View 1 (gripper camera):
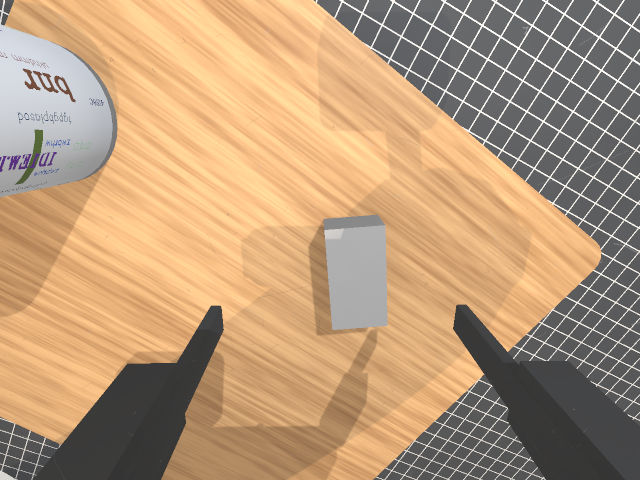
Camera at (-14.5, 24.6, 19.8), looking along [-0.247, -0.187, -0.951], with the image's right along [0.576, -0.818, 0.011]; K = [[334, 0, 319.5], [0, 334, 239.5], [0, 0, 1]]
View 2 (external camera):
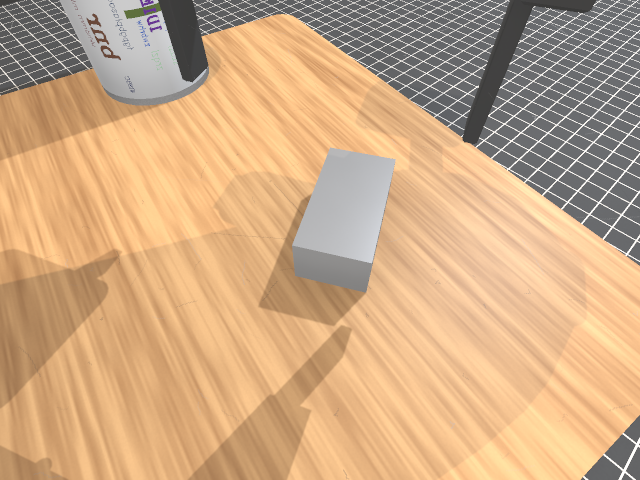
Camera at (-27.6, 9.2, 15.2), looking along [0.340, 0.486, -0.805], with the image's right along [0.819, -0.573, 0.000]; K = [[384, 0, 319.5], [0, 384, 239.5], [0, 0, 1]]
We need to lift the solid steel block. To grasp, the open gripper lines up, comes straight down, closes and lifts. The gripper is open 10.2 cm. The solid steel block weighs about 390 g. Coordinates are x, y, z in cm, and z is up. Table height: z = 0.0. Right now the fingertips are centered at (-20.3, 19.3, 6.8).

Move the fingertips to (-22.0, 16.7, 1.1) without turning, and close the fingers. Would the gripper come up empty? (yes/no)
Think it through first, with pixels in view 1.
Open fingertips: (269, 309) and (430, 308)
Their height above the table: 1.1 cm
Way in: clear.
The fingers overlap it by 1.3 cm from their tips.
Width at the pads: 3.2 cm
Once gripped, the pads press on it head-on.
Weight: about 390 g
Center of mass: (355, 271), 2.8 cm horizontally from the middle of where it's gripped
The pads can hold that.
Answer: no
